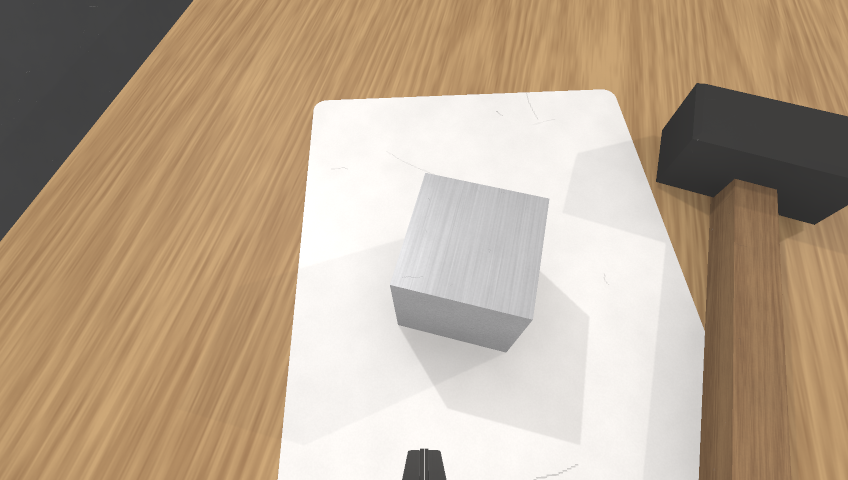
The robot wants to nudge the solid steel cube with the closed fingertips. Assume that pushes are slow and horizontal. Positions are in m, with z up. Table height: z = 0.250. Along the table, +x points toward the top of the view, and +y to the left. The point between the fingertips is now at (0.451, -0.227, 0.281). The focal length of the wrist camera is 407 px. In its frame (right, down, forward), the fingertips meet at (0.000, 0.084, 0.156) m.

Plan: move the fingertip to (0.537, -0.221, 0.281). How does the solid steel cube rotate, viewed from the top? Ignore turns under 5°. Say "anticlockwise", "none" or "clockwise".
clockwise

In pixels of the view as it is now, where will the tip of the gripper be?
(411, 255)

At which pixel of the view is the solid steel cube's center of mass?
(467, 266)

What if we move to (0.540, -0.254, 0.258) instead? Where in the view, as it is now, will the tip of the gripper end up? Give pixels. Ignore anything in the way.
(473, 268)

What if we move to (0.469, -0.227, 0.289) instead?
(424, 403)

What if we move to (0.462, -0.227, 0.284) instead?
(424, 424)

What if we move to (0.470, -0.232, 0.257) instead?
(434, 409)

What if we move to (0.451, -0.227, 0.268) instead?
(424, 457)
